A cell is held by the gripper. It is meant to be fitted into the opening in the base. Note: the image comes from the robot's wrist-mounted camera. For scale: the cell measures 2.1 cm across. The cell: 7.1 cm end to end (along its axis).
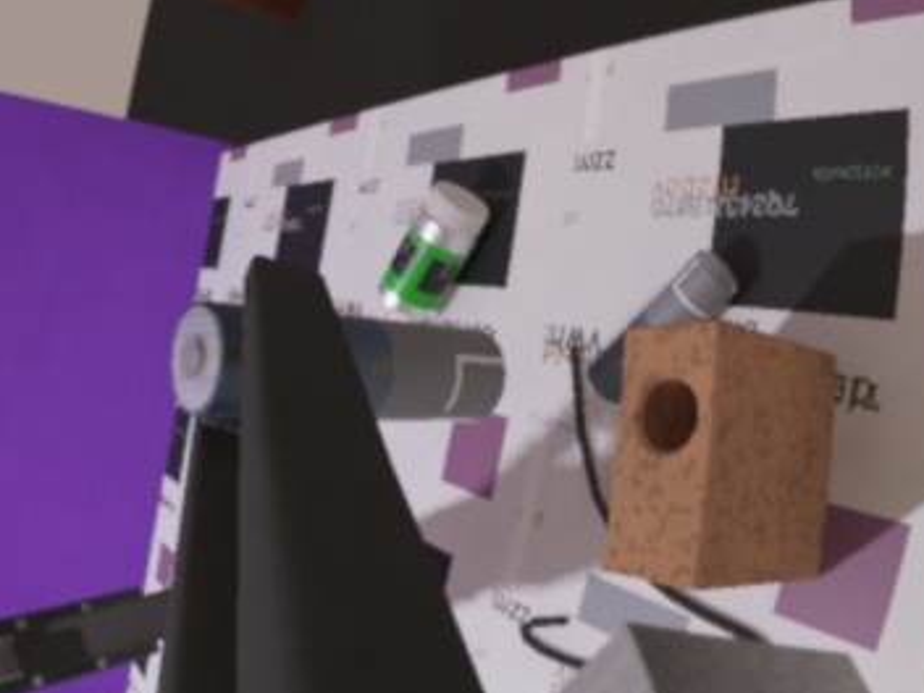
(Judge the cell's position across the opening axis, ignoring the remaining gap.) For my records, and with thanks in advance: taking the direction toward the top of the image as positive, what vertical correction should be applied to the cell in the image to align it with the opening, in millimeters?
-2 mm
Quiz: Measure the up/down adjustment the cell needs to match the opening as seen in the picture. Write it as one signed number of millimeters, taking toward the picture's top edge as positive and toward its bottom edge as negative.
-2 mm
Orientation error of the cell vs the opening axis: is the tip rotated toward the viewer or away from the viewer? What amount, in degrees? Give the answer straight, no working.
7 deg away
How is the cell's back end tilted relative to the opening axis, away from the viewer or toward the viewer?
toward
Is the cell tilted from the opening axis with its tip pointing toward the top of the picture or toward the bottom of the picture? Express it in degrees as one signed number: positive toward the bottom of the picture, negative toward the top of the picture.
-4
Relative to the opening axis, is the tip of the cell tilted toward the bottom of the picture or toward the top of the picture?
up
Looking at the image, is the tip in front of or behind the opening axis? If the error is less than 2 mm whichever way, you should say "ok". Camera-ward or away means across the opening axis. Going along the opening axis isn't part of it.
in front
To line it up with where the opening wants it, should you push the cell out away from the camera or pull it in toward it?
Push out
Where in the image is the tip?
(473, 375)
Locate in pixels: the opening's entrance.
(666, 414)
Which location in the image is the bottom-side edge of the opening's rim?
(659, 451)
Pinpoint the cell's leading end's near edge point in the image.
(506, 380)
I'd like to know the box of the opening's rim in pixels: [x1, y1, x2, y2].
[638, 377, 695, 452]
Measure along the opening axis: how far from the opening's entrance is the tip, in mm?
79 mm
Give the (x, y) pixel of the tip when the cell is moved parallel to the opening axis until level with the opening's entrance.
(683, 410)
